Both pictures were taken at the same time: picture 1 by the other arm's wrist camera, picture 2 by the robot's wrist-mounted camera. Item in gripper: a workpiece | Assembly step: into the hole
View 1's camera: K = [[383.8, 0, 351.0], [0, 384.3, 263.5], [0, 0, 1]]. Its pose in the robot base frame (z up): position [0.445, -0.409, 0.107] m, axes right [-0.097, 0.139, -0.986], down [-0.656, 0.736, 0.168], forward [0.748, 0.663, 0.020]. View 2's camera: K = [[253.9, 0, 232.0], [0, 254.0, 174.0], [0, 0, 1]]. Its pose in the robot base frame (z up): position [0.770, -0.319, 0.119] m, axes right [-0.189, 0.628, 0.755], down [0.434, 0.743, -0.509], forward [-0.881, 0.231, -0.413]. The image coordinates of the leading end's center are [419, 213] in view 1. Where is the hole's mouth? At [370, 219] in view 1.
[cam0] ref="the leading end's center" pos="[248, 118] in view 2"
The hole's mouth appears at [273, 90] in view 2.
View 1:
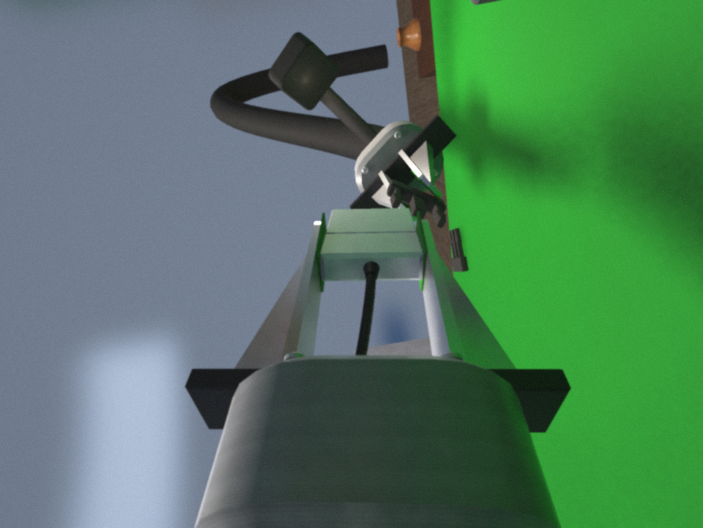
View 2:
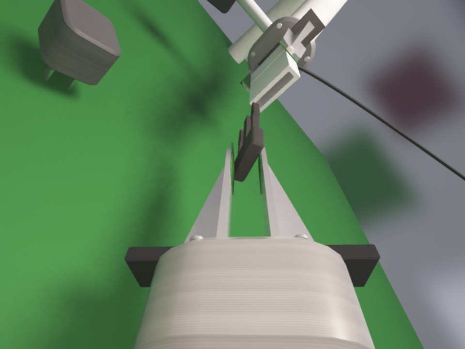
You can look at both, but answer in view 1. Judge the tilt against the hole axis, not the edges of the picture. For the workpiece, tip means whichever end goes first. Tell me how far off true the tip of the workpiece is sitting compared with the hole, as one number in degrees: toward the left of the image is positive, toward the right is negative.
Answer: 3°

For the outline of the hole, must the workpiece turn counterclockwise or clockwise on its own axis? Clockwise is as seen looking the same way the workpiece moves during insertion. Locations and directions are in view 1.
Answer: Clockwise

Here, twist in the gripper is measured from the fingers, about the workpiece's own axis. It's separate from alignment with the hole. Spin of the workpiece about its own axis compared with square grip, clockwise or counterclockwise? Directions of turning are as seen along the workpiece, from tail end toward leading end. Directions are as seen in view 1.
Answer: Clockwise

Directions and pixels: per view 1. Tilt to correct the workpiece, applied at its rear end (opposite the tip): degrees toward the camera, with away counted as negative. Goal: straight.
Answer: 5°
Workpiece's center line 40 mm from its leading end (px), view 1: [415, 196]
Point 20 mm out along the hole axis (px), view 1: [370, 207]
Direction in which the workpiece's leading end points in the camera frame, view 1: [-0.11, 0.37, -0.92]
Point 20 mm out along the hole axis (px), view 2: [275, 105]
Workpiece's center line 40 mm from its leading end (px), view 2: [247, 159]
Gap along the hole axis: 7.4 mm
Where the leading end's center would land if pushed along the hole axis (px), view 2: [249, 113]
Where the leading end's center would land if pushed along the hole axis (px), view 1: [420, 218]

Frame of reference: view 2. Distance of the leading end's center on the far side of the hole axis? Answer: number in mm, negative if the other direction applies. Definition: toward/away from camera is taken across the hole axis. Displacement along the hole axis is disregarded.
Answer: 16.0

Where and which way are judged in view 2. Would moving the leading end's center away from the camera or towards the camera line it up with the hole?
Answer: Towards

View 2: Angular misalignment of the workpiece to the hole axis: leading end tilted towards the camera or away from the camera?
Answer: Towards

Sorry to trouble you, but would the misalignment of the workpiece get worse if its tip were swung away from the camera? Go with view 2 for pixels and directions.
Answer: No
